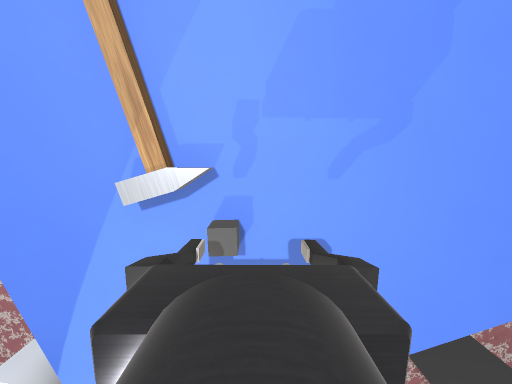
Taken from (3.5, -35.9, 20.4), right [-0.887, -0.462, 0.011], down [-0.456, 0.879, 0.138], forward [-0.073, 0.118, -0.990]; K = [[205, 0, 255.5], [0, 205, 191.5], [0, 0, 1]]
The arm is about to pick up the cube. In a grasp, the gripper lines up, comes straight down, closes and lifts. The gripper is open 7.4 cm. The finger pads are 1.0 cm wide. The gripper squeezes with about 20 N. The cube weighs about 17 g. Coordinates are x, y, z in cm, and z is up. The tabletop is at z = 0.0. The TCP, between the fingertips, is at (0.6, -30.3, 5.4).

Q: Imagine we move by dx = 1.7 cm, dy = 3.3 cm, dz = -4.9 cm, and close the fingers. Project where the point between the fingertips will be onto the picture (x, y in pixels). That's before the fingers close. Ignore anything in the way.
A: (223, 246)

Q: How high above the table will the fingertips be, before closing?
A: 0.4 cm

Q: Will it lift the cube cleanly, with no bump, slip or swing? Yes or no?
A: Yes
